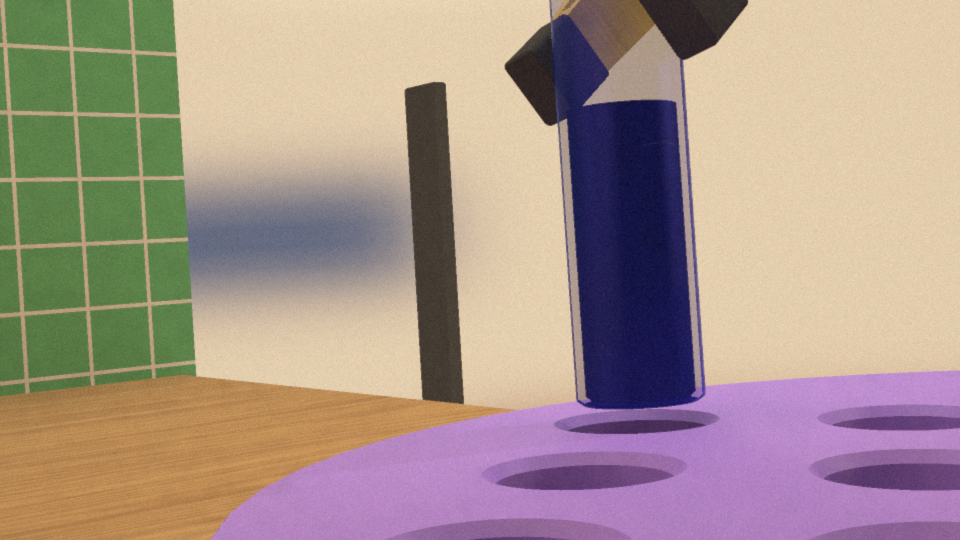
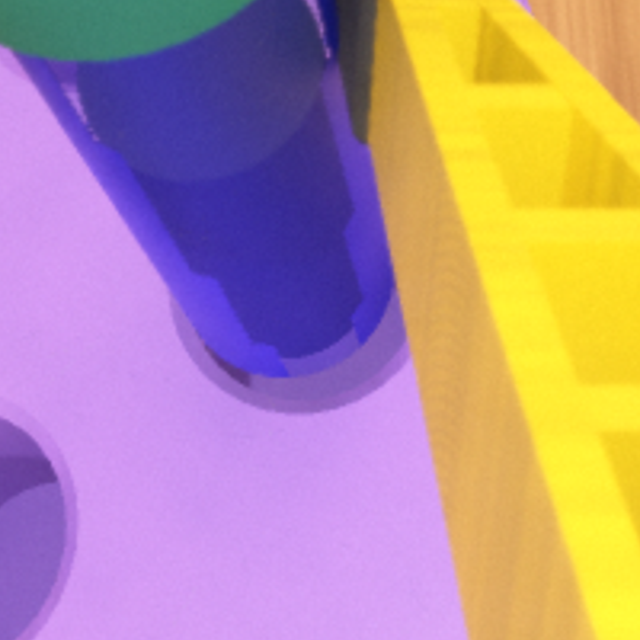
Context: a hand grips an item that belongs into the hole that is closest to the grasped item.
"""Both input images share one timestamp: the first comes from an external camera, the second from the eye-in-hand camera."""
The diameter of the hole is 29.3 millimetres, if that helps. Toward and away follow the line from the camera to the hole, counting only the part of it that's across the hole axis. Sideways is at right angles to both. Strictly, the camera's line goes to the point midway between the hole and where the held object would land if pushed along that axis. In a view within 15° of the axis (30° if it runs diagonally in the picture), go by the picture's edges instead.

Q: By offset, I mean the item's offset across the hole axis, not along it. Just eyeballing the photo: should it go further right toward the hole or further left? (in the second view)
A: It should go further right.
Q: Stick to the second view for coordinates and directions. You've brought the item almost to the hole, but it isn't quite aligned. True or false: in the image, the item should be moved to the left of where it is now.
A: False
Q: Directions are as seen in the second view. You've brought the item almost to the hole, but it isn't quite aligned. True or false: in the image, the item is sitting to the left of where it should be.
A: True
